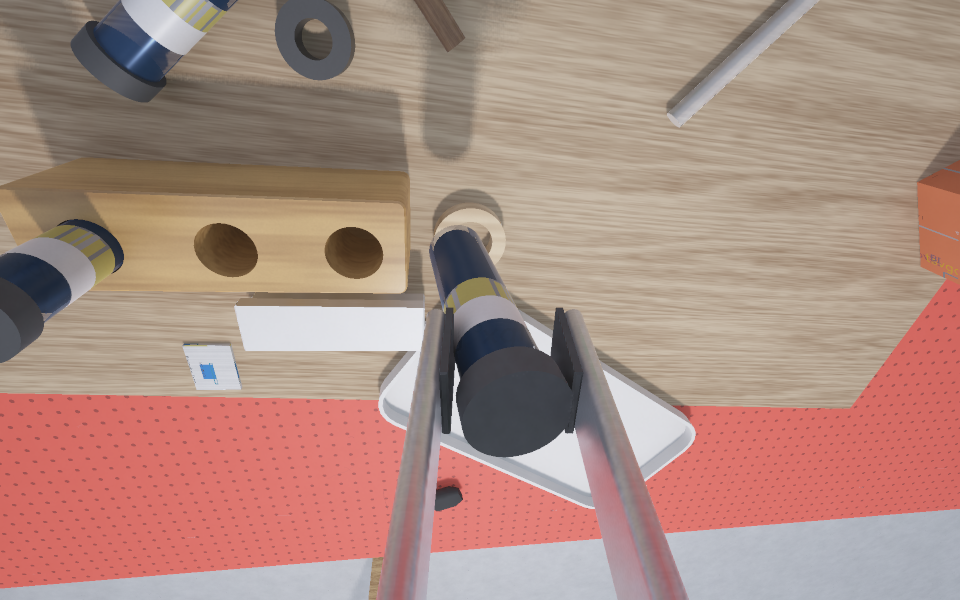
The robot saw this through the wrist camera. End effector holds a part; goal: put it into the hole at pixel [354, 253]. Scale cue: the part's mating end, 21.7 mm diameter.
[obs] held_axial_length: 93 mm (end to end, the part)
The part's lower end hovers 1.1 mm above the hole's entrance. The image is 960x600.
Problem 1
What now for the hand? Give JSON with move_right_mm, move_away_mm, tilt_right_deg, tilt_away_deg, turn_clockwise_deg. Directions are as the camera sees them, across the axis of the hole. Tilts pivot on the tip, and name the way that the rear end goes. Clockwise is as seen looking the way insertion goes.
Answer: {"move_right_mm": -39.6, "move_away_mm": 7.5, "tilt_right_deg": -5, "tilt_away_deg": 1, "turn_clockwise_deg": 0}
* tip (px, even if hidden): [455, 249]
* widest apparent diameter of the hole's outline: 60 px
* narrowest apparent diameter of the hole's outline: 51 px
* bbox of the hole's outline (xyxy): [324, 227, 383, 278]
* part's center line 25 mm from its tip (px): [466, 277]
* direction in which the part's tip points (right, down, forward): [-0.20, -0.50, 0.84]
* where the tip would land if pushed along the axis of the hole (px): [455, 248]
